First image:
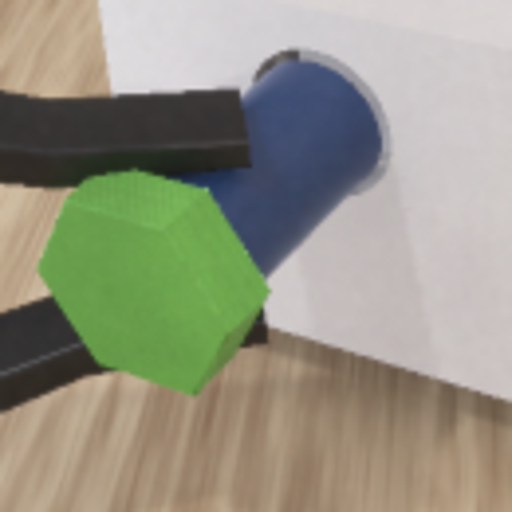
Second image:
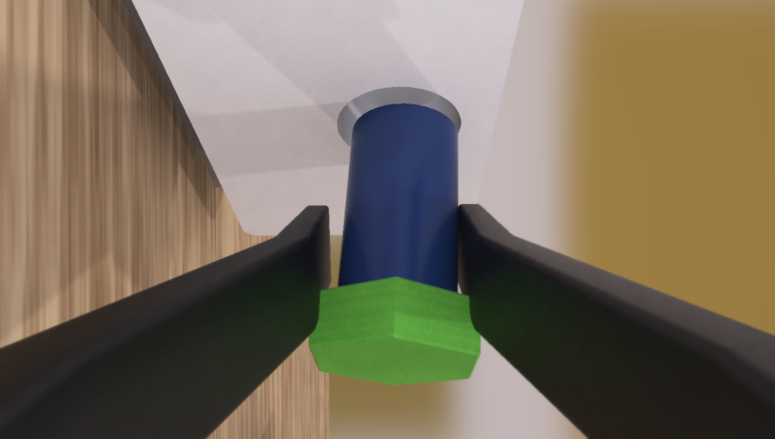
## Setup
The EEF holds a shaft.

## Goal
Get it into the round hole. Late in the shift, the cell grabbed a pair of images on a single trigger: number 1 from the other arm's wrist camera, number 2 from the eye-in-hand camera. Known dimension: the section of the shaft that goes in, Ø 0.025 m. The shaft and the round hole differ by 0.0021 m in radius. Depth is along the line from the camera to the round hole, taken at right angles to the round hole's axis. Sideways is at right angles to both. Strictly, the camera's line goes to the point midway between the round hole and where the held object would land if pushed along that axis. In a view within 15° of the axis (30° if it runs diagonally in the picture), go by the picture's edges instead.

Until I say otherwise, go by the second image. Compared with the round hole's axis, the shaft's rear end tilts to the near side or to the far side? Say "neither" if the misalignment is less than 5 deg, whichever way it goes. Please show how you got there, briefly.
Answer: If it were straight, the shaft would be seen about 55° from end-on
It's seen about 55° from end-on
Its rear end leans 55 - 55 = 0°
Answer: neither
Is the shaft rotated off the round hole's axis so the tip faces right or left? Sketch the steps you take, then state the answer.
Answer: Tip at [405, 136]
50 mm back along its center line: [395, 343]
If it were straight, that would be at [409, 344]
The difference has a component of 14.1 px left
At about 5.01 px/mm, that's 14.1 / 5.01 = 2.8 mm
Its rear end leans asin(2.8 / 50) = 3° that way, so its tip points right
Answer: right
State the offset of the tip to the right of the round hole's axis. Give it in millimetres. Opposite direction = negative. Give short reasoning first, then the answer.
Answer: Tip at [405, 136], round hole at [398, 126]
Gap along the axis ≈ 2.0 mm
Pushed straight in, it lands at [405, 129]
Its miss has a component of 6.1 px right
Scale that way ≈ 4.24 px/mm
Offset = 6.1 / 4.24 = 1.4 mm
Answer: 1.4
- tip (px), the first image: [318, 123]
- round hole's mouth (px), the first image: [319, 124]
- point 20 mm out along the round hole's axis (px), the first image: [255, 177]
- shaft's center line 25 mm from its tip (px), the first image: [237, 199]
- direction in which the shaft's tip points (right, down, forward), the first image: [0.49, -0.48, 0.73]
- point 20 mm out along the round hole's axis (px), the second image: [399, 200]
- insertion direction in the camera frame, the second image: [0.00, -0.89, 0.46]
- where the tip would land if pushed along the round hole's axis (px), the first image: [324, 118]
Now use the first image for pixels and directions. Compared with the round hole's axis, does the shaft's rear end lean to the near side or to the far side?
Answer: far side
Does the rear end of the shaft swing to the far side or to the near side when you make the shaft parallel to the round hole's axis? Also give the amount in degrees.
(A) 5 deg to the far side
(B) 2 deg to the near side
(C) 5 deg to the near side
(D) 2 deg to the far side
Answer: B
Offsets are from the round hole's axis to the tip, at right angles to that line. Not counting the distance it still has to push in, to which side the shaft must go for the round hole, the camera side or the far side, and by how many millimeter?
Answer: To the far side, 1.9 mm.
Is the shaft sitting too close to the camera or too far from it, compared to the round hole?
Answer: Too close
